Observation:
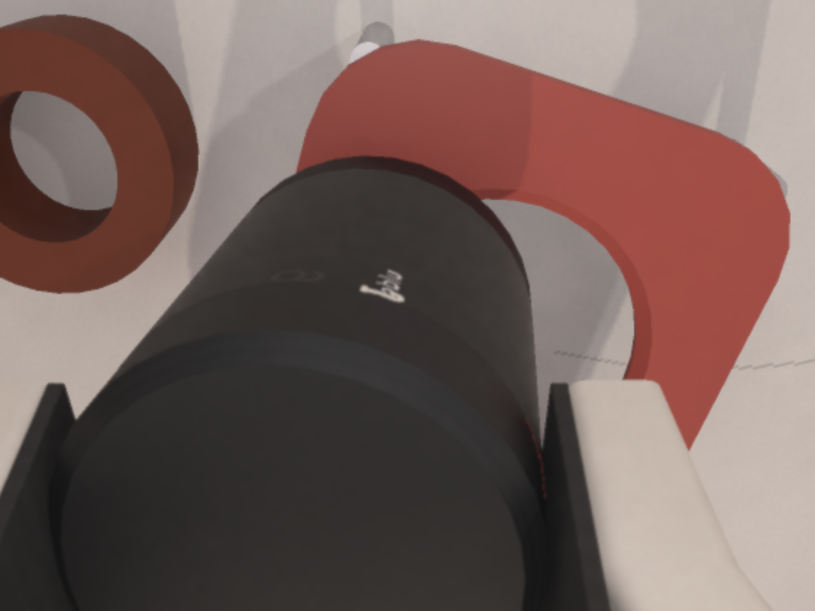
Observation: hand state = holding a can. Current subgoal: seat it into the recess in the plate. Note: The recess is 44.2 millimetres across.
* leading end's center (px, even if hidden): (375, 307)
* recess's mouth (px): (488, 348)
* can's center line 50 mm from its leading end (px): (311, 508)
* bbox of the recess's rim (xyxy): [342, 203, 638, 473]
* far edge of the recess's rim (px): (483, 474)
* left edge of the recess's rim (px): (341, 346)
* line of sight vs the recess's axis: 25°
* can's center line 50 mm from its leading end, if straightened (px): (343, 515)
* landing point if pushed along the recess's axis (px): (379, 285)
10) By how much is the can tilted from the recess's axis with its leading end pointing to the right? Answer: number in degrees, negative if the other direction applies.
3
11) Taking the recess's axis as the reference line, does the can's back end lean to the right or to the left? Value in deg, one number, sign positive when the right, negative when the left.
-3
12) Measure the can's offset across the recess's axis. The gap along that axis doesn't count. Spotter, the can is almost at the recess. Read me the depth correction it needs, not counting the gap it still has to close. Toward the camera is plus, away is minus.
-9.7 mm
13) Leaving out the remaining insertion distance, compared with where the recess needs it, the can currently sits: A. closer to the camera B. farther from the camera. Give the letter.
A
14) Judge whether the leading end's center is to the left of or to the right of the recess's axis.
left
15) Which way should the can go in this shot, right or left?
It should go right.
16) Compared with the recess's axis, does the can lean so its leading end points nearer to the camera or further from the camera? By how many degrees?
further, 1°
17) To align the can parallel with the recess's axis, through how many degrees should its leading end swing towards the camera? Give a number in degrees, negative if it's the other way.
1
